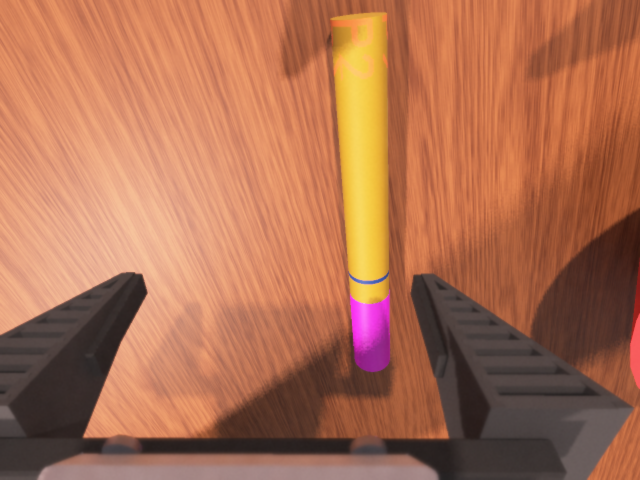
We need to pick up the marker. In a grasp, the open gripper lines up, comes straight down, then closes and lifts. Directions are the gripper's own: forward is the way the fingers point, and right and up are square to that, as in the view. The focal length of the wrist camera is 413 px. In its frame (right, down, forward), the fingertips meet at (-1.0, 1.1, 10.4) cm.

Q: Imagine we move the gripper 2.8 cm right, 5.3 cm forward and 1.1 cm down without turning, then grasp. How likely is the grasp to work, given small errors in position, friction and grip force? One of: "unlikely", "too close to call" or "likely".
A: likely

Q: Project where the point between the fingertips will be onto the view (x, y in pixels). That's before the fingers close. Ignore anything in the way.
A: (365, 218)

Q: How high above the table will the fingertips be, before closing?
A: 0.5 cm

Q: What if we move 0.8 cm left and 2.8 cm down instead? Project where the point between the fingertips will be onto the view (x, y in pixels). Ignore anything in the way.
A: (254, 360)

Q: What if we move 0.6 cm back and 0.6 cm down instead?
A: (278, 318)

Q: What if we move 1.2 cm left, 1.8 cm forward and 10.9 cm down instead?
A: (267, 455)

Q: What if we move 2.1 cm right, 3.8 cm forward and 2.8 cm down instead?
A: (348, 279)

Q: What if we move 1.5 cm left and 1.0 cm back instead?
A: (209, 311)

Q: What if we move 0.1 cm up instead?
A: (278, 279)

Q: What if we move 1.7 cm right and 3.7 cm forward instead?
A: (340, 212)

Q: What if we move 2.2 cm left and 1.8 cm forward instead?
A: (209, 244)
